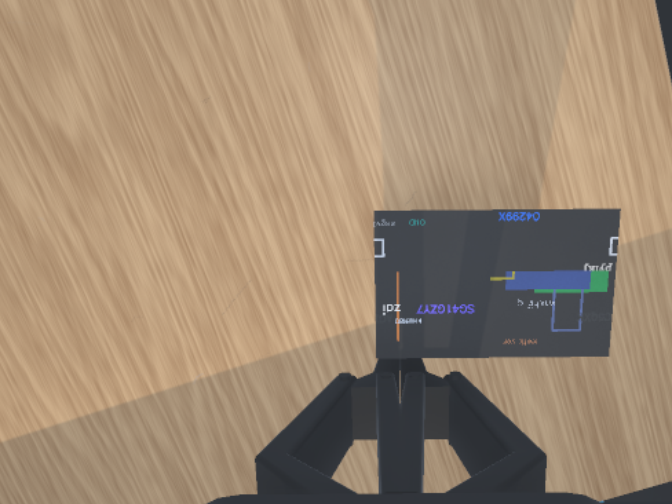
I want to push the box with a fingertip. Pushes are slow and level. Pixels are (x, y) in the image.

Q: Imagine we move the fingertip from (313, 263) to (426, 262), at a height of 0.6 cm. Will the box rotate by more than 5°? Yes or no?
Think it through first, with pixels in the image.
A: In the image, it goes mostly right.
The center of mass is at (469, 270). Projected to the push's height, it's at (455, 262).
The push's line passes through the center of mass.
Pushing right, through the center of mass, slides it with almost no turn.
Answer: No
